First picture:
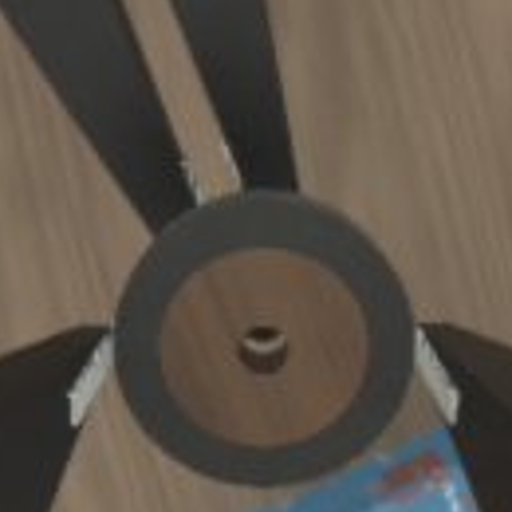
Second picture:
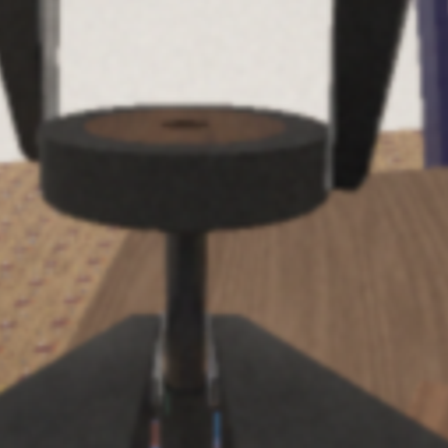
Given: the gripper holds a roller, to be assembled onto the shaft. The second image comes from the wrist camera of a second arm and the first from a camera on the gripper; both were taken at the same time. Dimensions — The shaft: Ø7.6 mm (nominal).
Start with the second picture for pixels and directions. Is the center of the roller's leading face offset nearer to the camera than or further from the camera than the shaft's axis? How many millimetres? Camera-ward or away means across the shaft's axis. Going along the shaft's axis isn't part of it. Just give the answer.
0.3 mm nearer
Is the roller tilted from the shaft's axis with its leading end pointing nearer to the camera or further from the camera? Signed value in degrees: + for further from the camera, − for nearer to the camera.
-2
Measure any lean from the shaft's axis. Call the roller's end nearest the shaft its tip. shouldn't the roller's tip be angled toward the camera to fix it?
no
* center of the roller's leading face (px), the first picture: [263, 329]
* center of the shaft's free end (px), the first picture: [263, 322]
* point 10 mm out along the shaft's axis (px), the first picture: [263, 336]
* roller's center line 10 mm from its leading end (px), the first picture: [263, 347]
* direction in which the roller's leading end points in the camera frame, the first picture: [-0.01, -0.17, 0.99]
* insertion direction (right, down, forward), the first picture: [-0.01, -0.14, 0.99]
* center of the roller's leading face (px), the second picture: [184, 192]
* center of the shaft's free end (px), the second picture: [185, 228]
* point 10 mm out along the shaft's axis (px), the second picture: [185, 173]
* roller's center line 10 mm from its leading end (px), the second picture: [185, 135]
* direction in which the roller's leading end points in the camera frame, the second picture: [0.00, 0.96, 0.29]
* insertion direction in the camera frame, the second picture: [0.00, 0.95, 0.32]
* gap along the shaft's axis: 6.7 mm
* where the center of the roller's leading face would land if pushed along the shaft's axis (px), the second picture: [184, 228]
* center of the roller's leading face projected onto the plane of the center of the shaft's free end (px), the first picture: [263, 320]
